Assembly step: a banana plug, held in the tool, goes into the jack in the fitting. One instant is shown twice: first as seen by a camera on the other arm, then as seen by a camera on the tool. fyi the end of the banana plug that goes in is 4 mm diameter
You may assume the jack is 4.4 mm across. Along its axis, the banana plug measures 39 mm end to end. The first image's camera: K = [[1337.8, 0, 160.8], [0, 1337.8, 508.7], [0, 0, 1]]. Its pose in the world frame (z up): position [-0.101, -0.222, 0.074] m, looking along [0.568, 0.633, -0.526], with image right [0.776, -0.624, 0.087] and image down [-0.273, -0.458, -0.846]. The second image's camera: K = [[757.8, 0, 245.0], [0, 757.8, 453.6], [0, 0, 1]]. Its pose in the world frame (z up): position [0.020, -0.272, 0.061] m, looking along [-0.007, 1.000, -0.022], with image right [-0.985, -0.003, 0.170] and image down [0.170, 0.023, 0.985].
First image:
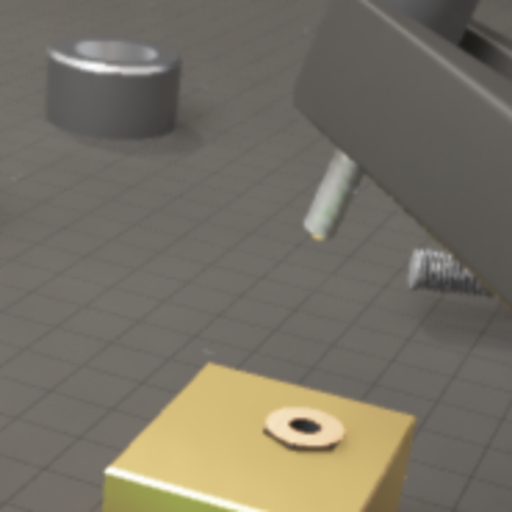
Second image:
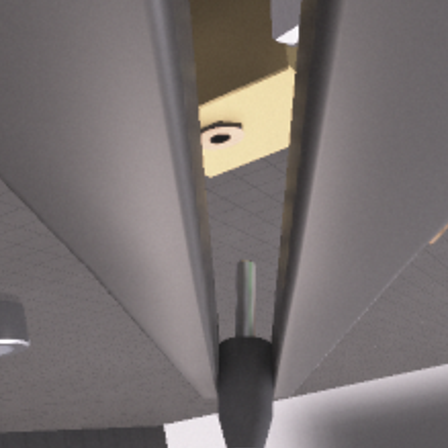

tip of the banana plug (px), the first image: (317, 234)
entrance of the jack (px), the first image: (305, 426)
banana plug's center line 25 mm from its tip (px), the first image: (410, 31)
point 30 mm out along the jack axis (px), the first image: (342, 198)
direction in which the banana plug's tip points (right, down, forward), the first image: [-0.34, 0.77, 0.54]
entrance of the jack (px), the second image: (220, 138)
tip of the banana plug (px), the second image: (245, 262)
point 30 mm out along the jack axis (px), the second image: (245, 284)
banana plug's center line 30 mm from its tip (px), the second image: (245, 404)
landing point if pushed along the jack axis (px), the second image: (224, 142)
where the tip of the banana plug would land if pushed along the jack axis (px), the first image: (288, 420)
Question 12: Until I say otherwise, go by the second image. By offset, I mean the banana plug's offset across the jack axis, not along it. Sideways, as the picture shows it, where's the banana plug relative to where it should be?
Too far right
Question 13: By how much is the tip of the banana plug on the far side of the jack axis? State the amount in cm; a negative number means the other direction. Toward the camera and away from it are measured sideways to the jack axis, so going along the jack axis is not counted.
0.22
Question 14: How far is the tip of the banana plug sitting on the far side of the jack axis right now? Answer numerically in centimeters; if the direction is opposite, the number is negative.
0.22
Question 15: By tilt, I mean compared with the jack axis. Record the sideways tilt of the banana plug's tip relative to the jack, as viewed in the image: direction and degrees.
Right, 9.1°
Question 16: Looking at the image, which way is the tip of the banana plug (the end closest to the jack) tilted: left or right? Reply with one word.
right
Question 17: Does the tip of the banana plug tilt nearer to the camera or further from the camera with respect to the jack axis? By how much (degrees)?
further, 12.3 degrees
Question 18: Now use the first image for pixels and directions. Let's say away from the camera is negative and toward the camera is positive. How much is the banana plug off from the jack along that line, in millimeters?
-0.8 mm
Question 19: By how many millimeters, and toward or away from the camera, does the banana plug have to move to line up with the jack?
0.8 mm toward the camera.
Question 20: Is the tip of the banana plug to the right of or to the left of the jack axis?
left
